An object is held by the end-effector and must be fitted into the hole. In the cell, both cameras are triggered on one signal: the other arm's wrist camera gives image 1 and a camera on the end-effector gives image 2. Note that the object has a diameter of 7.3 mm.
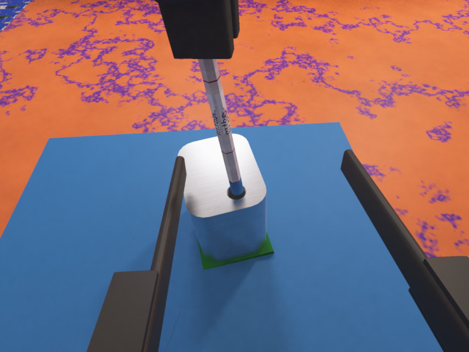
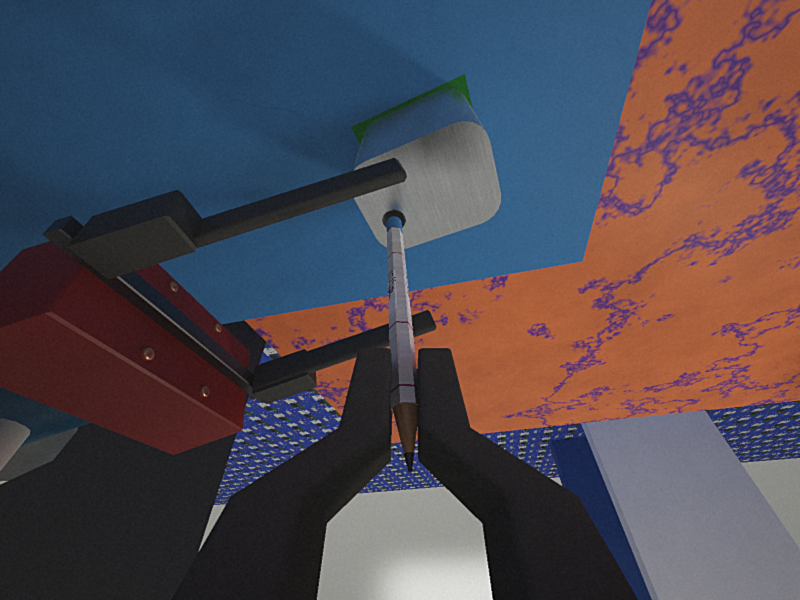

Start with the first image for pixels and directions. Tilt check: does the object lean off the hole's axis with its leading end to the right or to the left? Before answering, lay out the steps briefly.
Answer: Leading end at (237, 191)
50 mm back along its center line: (221, 123)
If it were straight, that would be at (230, 126)
The difference has a component of 7.9 px to the left
At about 2.13 px/mm, that's 7.9 / 2.13 = 3.7 mm
Its back end leans asin(3.7 / 50) = 4° that way, so its leading end points to the right
Answer: right
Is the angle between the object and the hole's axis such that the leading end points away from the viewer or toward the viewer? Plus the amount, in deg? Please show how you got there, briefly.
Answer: If it were straight, the object would be seen about 37° from end-on
It's seen about 42° from end-on
Its back end leans 42 - 37 = 5° away from the viewer, so its leading end points toward the viewer
Answer: 5 degrees toward
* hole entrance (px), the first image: (236, 191)
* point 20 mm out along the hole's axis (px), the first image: (233, 169)
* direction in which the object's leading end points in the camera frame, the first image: [0.16, 0.68, 0.71]
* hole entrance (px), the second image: (393, 220)
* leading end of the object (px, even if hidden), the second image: (393, 222)
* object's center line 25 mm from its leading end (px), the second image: (395, 248)
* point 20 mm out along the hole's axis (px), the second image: (392, 244)
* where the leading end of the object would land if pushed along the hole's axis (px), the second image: (394, 221)
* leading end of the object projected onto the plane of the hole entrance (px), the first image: (237, 191)
